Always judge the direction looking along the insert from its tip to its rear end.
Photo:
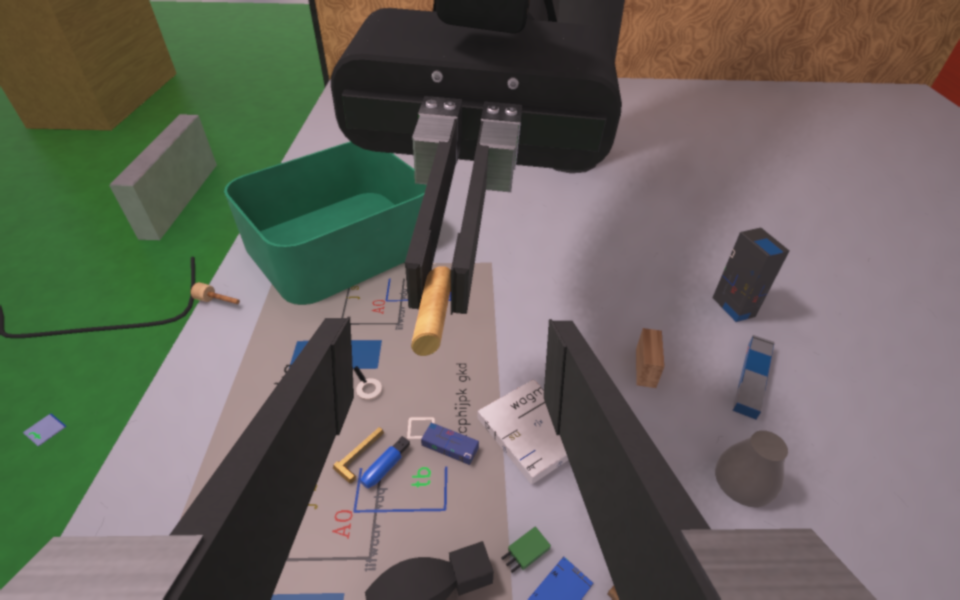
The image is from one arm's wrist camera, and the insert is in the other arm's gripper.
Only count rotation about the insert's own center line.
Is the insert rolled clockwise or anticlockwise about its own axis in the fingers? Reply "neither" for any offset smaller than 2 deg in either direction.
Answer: Clockwise
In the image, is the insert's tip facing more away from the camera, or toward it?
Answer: Toward
